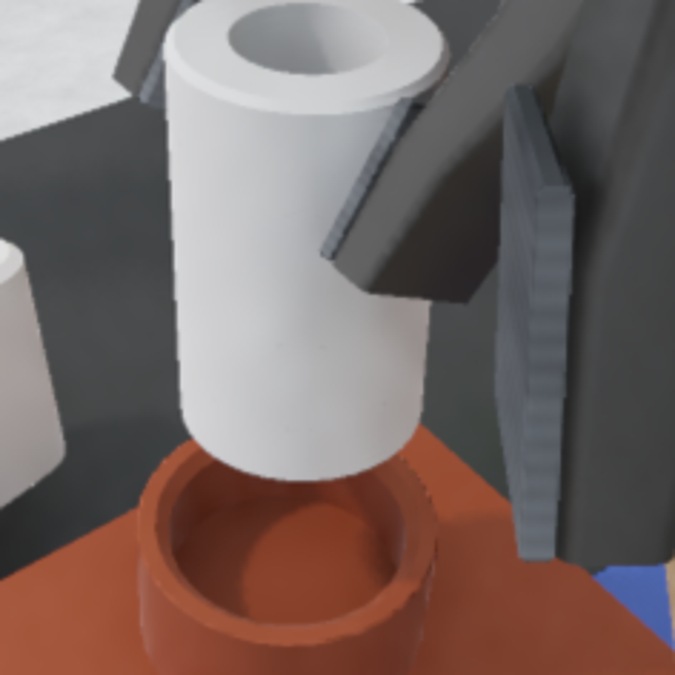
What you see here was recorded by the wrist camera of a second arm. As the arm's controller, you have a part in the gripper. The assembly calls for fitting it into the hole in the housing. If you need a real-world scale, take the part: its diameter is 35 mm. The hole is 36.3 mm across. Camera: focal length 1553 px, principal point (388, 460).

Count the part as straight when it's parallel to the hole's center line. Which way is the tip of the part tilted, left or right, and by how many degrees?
Right, 2 degrees
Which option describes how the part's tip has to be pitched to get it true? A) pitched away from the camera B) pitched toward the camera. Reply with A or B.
A
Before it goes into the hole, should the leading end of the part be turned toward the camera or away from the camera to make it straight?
away
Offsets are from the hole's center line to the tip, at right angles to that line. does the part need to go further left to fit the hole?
yes
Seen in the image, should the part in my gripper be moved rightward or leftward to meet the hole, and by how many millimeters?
Leftward, 1 mm
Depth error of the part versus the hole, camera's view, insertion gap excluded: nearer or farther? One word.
farther
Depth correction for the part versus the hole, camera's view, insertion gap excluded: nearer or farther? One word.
nearer
